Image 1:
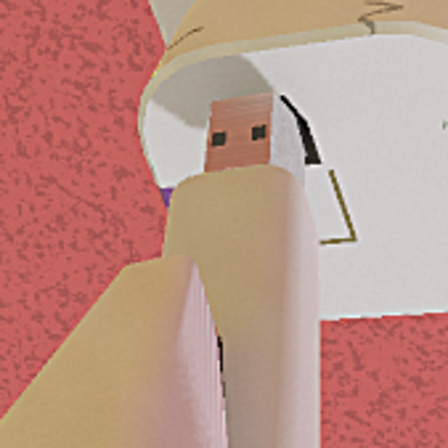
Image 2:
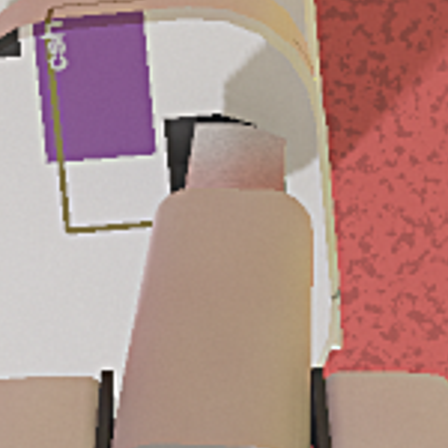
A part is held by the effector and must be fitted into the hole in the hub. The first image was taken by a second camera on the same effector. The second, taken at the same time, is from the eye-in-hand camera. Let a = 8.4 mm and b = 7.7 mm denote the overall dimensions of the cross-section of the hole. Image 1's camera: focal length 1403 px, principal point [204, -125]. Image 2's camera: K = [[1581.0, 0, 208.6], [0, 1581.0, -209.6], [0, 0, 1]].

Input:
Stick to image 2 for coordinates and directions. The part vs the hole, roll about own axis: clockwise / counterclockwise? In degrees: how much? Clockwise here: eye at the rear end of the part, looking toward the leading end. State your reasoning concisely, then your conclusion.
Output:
Across its leading end, its midline runs from [197, 166] to [286, 168]
Matched to the hole, that would run from [197, 169] to [286, 165]
So it's rolled about 4° clockwise
Answer: 4° clockwise
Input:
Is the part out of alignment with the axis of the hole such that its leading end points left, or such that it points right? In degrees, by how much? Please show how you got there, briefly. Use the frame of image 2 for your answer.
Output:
Leading end at [241, 167]
30 mm back along its center line: [217, 411]
If it were straight, that would be at [253, 334]
The difference has a component of 39.5 px left
At about 15.88 px/mm, that's 39.5 / 15.88 = 2.5 mm
Its rear end leans asin(2.5 / 30) = 5° that way, so its leading end points right
Answer: 5° right
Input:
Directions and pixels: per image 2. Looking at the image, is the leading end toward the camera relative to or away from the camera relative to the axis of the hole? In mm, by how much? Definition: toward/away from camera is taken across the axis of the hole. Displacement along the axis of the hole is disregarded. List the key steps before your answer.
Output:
Image 2: leading end at [241, 167], hole at [214, 163]
Image 1: leading end at [252, 126], hole at [267, 134]
Let g be the gap along the axis, d the offset away from image 2's camera, and s the offset to the right in image 2
s ≈ 2.2 mm
In image 2 it looks 0.3 mm out along the axis: 0.34 g + 0.94 d - 0.02 s = 0.3
In image 1 it looks -0.1 mm out along the axis: 0.63 g - 0.41 d - 0.66 s = -0.1
Solving: g = 1.9 mm, d = -0.3 mm
Answer: 0.3 mm toward
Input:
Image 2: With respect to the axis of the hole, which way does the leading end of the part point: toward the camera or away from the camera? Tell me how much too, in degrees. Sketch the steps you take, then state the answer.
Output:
Leading end at [241, 167]
30 mm back along its center line: [217, 411]
If it were straight, that would be at [253, 334]
The difference has a component of 79.0 px away from the camera
At about 15.11 px/mm, that's 79.0 / 15.11 = 5.2 mm
Its rear end leans asin(5.2 / 30) = 10° that way, so its leading end points toward the camera
Answer: 10° toward
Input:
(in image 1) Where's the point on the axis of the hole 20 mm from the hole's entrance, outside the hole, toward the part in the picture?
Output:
[209, 285]
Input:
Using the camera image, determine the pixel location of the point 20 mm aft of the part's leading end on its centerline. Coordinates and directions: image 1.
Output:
[240, 291]
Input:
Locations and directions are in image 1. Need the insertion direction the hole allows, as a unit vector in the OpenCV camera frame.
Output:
[0.27, -0.44, 0.86]
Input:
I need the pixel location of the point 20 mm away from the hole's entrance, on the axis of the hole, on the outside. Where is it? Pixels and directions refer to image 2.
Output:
[216, 262]
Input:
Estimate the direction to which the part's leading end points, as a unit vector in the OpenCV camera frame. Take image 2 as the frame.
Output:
[0.07, -0.29, 0.95]
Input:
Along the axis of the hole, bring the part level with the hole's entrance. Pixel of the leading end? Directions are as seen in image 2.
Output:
[241, 158]
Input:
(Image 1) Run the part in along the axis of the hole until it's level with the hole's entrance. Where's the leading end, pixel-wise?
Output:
[257, 114]
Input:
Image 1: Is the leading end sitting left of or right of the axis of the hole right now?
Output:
left
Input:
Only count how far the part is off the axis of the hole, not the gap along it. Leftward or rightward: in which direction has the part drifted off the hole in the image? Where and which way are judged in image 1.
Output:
Leftward
